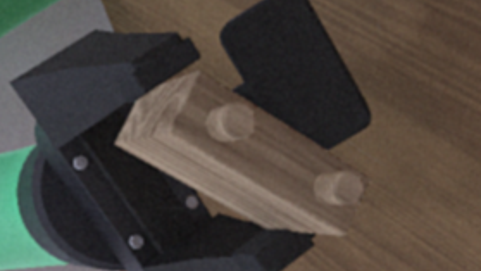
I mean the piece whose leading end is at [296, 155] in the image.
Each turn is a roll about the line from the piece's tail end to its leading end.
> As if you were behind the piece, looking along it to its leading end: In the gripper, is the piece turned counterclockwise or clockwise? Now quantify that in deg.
28 degrees clockwise
